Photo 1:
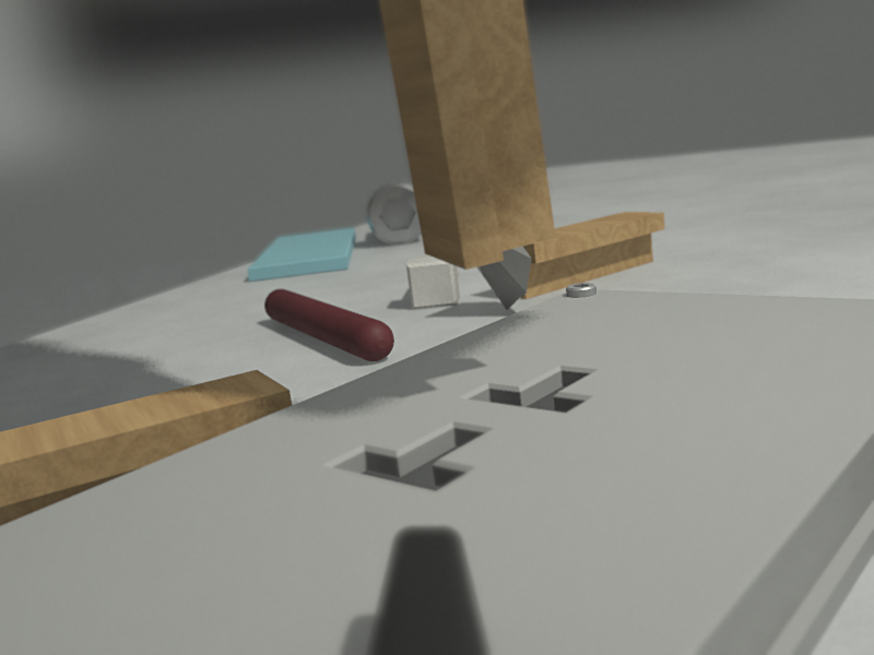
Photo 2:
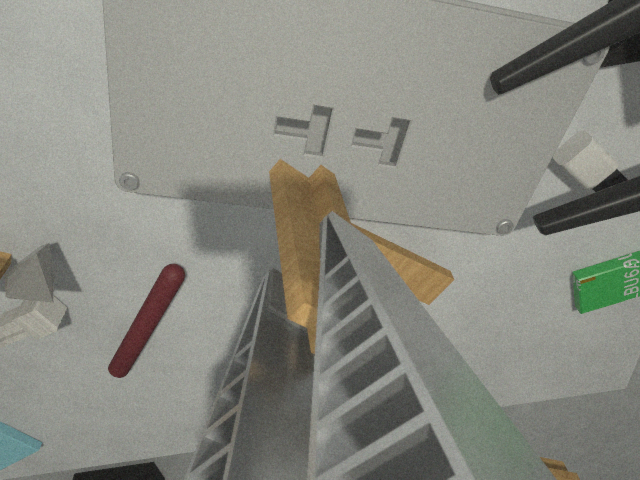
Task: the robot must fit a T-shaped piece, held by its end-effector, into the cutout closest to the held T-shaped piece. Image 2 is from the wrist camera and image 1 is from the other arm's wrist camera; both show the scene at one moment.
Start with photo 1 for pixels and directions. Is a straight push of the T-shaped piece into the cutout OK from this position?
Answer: No. Tilt the T-shaped piece's tail end 3 degrees to the right and 3 degrees away from the viewer, pivoting on its tip. Turn it 30 degrees anticlockwise, as seen from its tail end. Move the T-shaped piece 5 mm to the right and 6 mm toward the viewer. Then slide it straight in.
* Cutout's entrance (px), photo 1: x=545, y=385
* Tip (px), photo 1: x=496, y=248
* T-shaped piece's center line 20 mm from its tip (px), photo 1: x=476, y=118
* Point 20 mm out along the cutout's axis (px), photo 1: x=533, y=257
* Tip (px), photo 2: x=296, y=179
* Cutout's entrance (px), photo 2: x=302, y=130
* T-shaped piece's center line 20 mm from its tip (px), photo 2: x=303, y=214
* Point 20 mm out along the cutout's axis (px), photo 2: x=304, y=156
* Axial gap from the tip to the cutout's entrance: 21 mm
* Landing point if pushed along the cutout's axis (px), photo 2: x=294, y=149
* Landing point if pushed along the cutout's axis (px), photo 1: x=510, y=377
